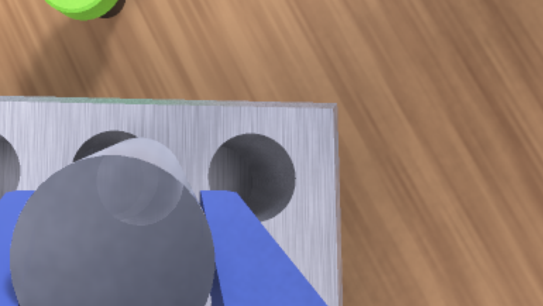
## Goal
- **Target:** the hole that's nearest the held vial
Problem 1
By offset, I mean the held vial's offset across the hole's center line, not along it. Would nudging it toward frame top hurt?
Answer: No
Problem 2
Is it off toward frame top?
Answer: No
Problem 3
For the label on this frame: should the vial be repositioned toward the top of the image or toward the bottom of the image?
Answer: Top
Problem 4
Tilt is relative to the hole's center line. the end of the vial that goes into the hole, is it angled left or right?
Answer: right
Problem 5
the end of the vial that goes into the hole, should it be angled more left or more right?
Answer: left
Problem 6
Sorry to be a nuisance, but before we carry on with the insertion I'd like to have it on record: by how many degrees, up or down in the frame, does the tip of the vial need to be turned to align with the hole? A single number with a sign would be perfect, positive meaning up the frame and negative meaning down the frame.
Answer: -5°
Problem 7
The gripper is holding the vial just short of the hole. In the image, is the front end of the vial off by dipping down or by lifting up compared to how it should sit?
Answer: up
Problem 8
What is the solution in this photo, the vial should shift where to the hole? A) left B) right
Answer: A
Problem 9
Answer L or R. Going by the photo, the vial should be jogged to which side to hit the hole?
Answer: L
